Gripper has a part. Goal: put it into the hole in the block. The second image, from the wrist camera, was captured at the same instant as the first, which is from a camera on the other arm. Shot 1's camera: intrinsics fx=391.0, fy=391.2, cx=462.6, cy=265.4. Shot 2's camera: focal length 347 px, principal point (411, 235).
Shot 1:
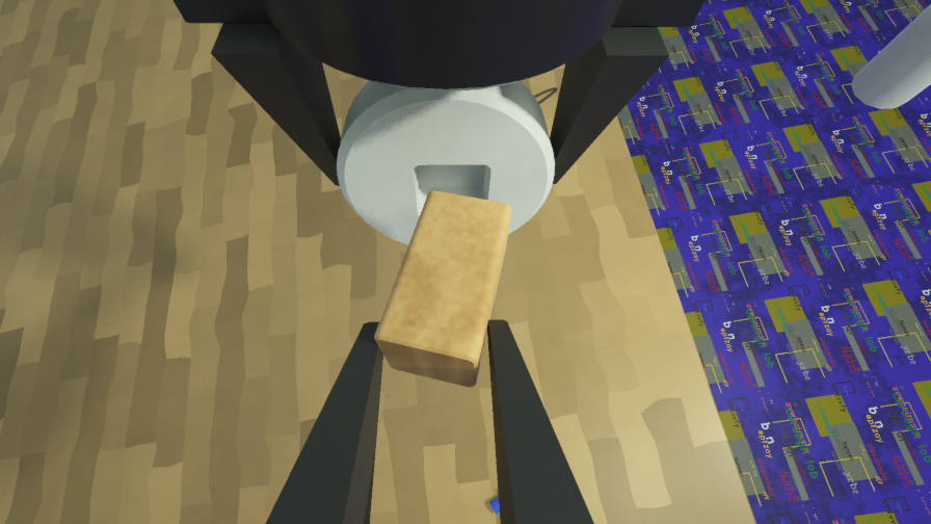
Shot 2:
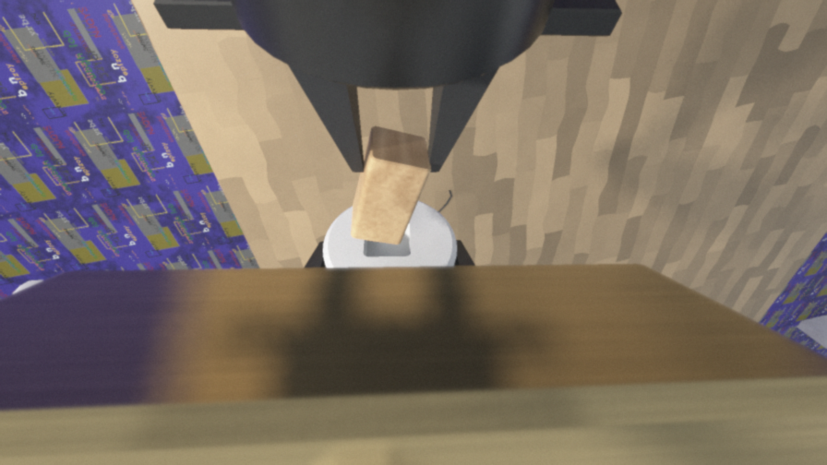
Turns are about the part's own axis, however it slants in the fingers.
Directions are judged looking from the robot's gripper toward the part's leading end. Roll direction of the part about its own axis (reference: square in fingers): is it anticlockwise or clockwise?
Anticlockwise
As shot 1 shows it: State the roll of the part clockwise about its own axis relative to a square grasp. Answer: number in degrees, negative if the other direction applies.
-2
